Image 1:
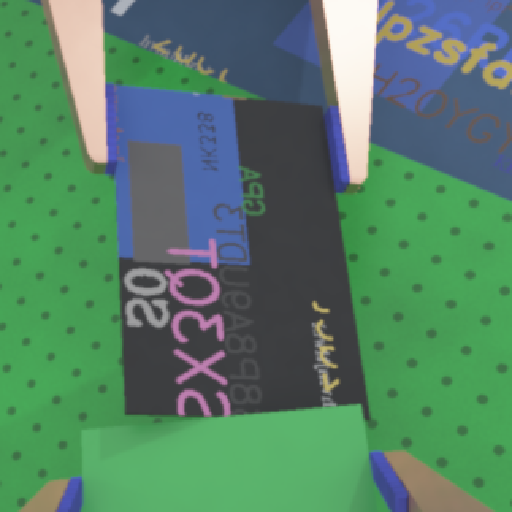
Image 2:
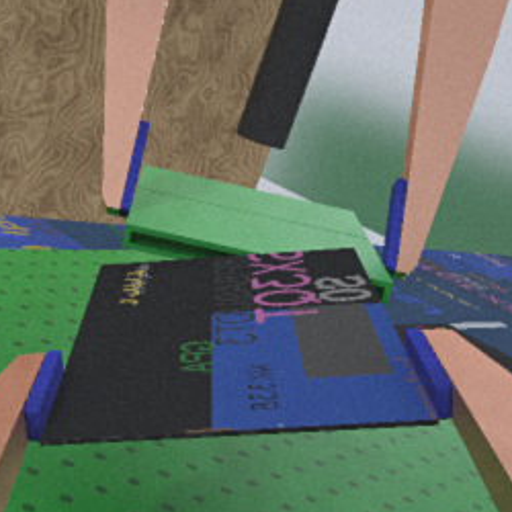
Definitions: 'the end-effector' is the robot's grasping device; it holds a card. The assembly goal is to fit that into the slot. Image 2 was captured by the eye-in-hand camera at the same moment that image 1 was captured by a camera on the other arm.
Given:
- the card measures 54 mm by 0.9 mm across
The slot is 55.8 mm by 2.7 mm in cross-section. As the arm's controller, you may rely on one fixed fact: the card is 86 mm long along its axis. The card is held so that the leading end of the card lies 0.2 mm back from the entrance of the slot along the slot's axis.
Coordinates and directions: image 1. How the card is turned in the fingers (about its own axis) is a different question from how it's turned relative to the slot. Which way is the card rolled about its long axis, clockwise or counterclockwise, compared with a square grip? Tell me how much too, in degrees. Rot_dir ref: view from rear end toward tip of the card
0°
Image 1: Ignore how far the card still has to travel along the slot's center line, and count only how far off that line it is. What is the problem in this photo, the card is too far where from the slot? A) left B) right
B
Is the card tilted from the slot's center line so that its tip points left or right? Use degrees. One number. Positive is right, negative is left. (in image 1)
0
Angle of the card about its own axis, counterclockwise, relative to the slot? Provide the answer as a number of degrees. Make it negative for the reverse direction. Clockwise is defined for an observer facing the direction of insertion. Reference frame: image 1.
17
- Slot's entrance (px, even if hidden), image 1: [219, 421]
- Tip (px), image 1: [251, 417]
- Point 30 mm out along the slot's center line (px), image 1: [208, 298]
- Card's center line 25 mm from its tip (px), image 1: [240, 313]
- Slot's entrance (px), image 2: [256, 265]
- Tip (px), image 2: [226, 257]
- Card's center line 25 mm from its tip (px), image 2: [228, 294]
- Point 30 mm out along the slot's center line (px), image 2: [264, 311]
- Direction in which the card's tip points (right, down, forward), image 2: [0.07, -0.32, 0.95]
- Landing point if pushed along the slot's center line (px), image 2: [226, 257]
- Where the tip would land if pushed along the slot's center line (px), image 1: [251, 418]
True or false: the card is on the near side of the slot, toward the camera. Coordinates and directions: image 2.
True
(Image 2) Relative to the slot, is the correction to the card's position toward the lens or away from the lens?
Away from the lens
